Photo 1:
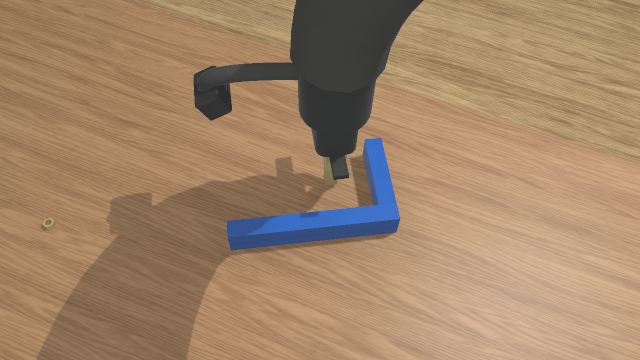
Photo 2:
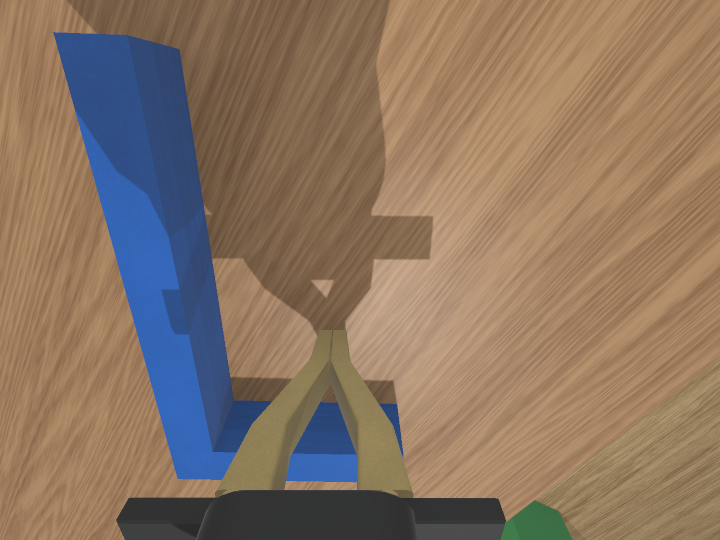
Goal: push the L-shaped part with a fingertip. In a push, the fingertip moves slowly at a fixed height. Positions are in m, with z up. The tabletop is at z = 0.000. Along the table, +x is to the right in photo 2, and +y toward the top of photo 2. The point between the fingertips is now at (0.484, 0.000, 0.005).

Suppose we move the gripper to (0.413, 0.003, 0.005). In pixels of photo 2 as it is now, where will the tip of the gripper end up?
(165, 337)

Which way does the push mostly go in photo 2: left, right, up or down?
left

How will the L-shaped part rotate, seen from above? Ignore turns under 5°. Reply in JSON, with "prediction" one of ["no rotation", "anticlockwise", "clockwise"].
{"prediction": "no rotation"}

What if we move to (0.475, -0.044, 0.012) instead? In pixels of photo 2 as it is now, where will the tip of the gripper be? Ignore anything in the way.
(315, 429)

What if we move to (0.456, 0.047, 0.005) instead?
(253, 237)
